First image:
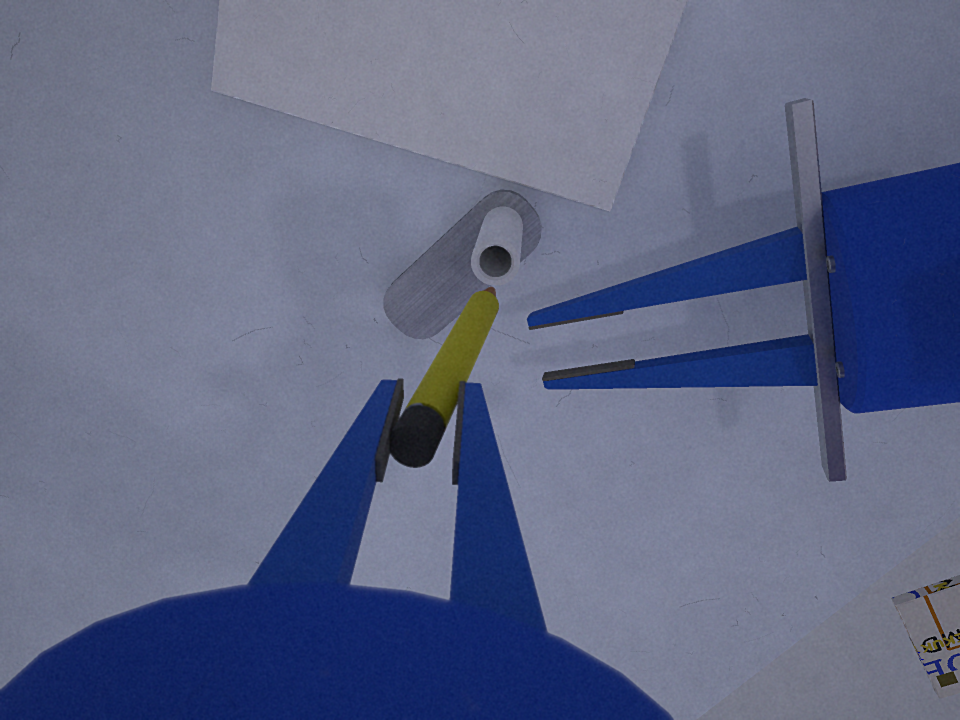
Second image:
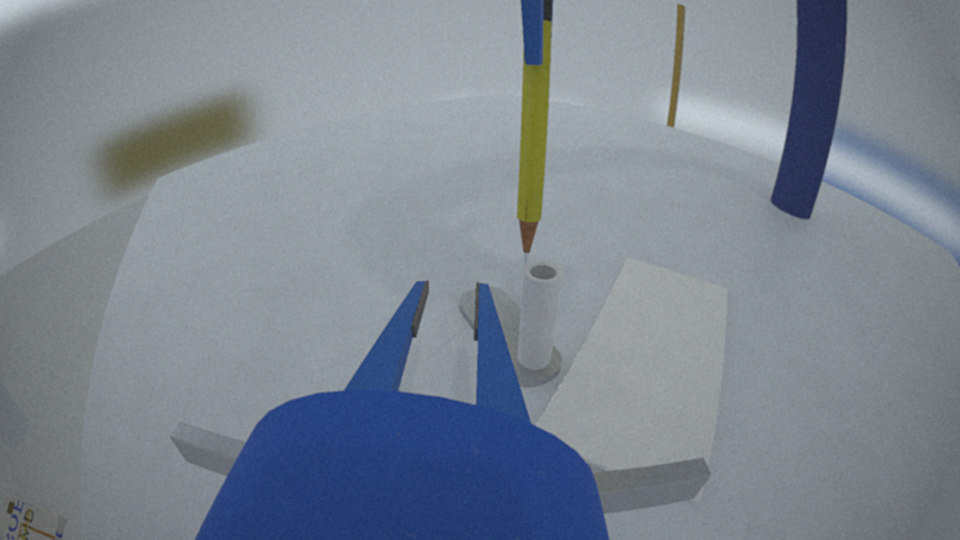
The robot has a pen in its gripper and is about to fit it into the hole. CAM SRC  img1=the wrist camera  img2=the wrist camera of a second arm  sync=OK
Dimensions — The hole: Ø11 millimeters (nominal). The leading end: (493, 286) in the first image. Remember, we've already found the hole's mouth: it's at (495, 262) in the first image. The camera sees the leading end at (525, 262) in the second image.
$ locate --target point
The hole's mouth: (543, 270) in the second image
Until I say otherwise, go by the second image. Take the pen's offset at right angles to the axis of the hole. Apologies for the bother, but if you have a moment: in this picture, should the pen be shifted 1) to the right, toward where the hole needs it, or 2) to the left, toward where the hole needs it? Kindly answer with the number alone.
1
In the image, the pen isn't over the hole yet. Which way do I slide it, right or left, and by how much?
Right, 7.5 mm
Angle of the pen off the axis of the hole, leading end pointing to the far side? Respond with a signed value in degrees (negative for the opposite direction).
-5.5
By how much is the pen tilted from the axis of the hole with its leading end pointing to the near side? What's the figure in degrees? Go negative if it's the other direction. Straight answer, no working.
+5.5
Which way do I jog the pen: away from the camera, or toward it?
toward
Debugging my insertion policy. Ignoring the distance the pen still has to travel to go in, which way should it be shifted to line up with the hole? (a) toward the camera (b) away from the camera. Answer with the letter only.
a
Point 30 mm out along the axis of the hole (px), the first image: (489, 290)
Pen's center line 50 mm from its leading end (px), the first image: (464, 343)
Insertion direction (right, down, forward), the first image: [0.08, -0.42, 0.91]
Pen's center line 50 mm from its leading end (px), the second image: (533, 140)
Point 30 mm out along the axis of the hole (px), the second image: (549, 203)
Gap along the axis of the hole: 2.4 mm
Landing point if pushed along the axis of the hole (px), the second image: (525, 267)
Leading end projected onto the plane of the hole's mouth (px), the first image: (494, 283)
